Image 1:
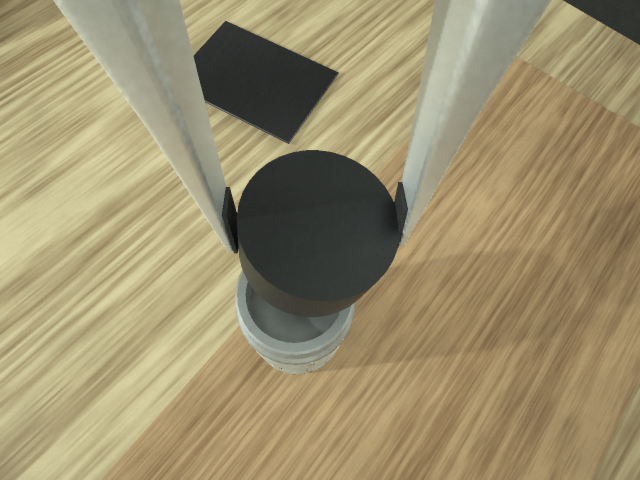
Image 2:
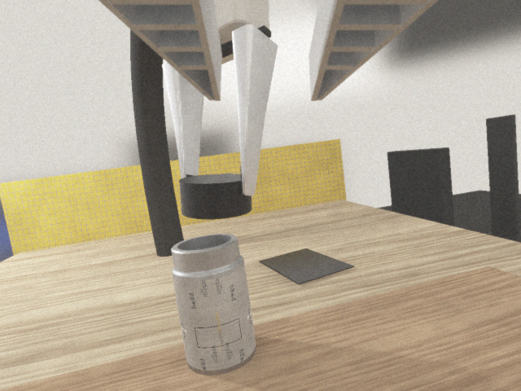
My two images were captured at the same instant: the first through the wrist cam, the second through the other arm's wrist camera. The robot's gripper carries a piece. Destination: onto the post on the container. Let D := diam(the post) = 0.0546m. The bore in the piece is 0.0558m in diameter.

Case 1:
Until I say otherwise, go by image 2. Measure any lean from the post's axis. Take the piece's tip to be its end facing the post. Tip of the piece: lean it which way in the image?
Right
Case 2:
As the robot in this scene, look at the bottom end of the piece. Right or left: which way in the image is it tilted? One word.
left
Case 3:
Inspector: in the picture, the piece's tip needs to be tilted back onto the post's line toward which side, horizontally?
Right
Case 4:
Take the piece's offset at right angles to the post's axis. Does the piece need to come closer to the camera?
Yes.
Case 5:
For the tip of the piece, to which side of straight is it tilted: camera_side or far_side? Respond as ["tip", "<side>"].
["tip", "far_side"]
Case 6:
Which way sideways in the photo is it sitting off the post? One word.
right
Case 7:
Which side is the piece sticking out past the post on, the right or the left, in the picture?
right
